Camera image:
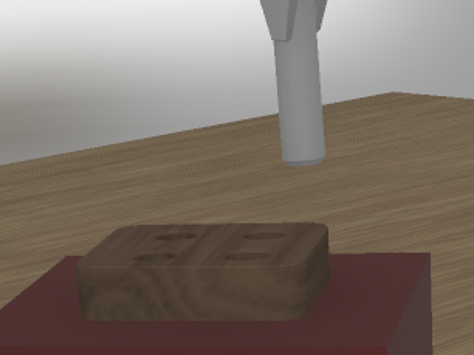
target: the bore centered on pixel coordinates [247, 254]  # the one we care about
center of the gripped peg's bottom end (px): (304, 164)
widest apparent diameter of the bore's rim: 48 px
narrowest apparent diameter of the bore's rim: 10 px
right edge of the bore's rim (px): (271, 252)
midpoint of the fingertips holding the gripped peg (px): (296, 36)
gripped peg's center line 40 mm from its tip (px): (294, 35)
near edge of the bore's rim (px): (247, 259)
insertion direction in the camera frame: [0.07, 0.96, 0.27]
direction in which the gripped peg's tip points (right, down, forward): [0.10, 0.97, 0.22]
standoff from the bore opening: 21 mm
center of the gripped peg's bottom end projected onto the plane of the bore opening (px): (307, 229)
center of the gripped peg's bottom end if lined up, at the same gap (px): (244, 186)
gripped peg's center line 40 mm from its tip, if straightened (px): (299, 36)
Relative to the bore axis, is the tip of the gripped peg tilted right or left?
right
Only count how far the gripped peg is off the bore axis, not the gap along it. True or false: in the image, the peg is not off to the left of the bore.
True
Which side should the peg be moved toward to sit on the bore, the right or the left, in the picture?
left
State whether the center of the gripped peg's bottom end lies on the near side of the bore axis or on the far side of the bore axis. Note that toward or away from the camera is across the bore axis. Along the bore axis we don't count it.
far side
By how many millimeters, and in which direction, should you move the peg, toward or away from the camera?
32 mm toward the camera
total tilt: 3 degrees
